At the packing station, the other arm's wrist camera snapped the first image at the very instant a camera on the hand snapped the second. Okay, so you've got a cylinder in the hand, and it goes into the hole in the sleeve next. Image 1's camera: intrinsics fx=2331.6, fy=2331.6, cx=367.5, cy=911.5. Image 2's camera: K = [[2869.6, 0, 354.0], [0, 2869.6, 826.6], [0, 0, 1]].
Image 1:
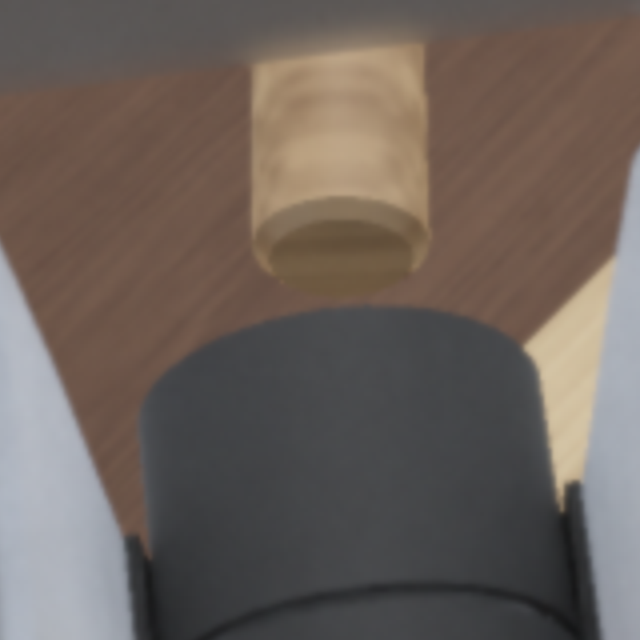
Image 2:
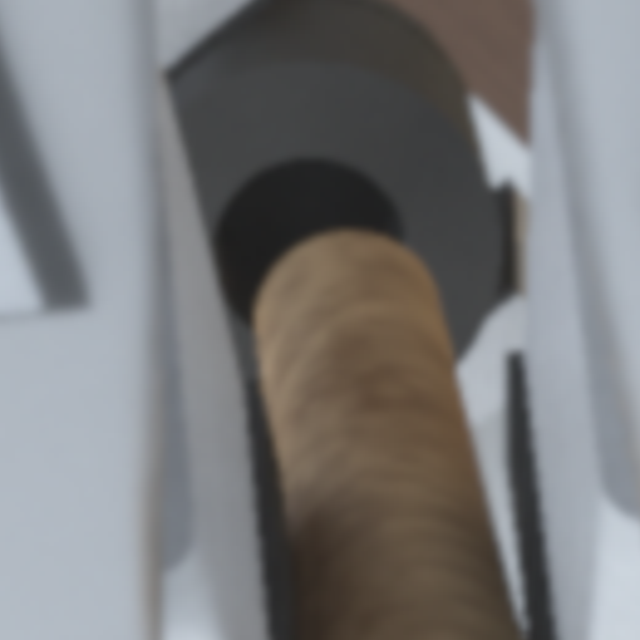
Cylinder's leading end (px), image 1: [341, 259]
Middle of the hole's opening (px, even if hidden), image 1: [340, 414]
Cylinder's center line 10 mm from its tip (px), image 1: [338, 124]
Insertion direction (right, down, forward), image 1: [0.11, 0.95, -0.28]
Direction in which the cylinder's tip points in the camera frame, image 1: [0.02, 0.96, -0.27]
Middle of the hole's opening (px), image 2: [310, 254]
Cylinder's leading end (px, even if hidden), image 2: [347, 312]
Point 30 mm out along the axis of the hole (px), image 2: [318, 420]
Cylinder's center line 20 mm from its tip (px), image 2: [374, 455]
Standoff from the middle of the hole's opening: 12 mm
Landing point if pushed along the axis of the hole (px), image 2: [342, 252]
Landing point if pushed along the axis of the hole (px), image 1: [361, 424]
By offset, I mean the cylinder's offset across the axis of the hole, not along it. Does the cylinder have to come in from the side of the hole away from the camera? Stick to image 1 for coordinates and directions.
Yes
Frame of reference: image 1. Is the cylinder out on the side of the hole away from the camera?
Yes
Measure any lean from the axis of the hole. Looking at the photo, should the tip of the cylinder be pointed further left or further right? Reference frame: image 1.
It should be pointed further right.
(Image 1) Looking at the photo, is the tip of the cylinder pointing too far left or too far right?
It's pointing too far left.
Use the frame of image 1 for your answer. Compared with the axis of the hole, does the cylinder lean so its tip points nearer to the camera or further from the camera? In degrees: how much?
1° further
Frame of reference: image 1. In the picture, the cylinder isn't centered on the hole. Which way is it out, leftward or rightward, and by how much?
Rightward, 1 mm
